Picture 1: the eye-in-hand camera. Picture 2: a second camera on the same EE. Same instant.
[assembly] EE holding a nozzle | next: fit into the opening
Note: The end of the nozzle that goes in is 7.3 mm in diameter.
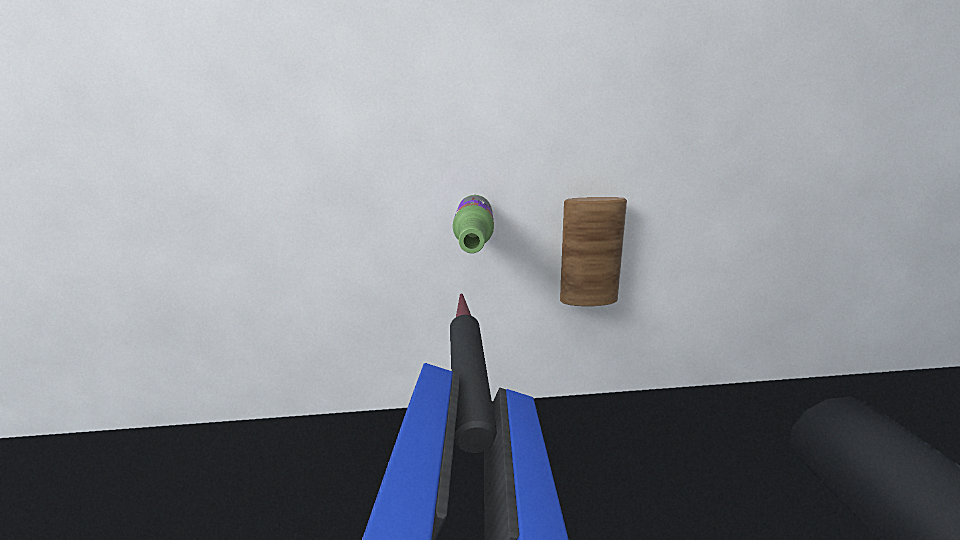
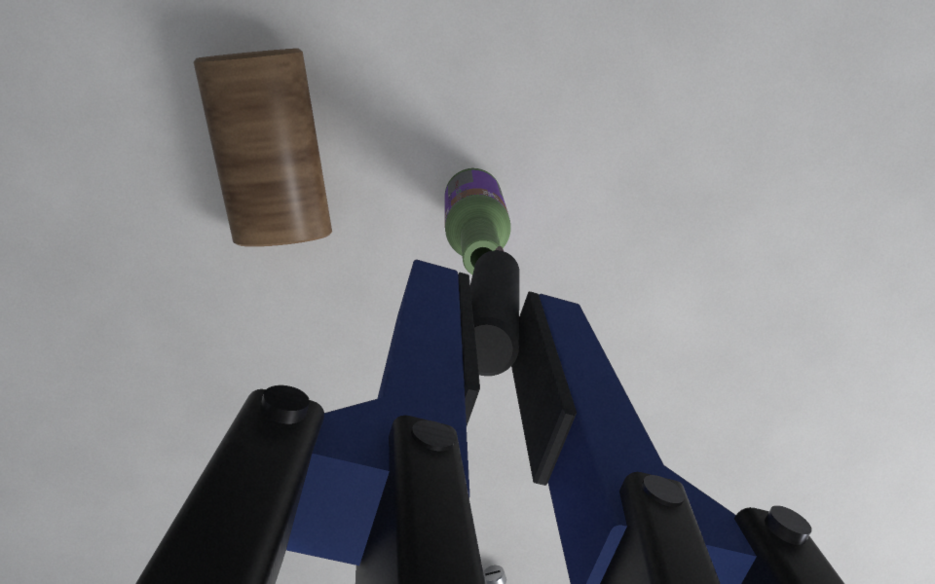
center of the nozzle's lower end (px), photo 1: (461, 295)
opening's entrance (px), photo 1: (471, 241)
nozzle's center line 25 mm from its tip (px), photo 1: (464, 329)
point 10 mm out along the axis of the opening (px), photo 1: (471, 246)
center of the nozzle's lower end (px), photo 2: (499, 248)
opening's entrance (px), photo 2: (482, 258)
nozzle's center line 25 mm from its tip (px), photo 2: (496, 273)
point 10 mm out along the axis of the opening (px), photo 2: (484, 270)
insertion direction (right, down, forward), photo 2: [-0.03, -0.37, 0.93]
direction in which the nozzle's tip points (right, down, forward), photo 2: [0.07, -0.28, 0.96]
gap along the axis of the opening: 32.8 mm
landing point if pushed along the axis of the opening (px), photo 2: (491, 213)
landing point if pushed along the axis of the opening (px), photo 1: (464, 269)
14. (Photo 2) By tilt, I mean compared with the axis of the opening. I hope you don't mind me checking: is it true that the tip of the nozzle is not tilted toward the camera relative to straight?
Yes
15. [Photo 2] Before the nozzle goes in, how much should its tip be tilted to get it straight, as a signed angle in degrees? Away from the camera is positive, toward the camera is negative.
-7°
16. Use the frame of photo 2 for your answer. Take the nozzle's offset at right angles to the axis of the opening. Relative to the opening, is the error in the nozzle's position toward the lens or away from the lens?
Toward the lens
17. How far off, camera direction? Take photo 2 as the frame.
13.6 mm too close to the camera.
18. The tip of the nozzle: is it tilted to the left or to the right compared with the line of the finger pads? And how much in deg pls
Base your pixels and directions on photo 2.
right, 7°
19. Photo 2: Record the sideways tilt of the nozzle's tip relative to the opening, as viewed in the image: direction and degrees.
Right, 5°
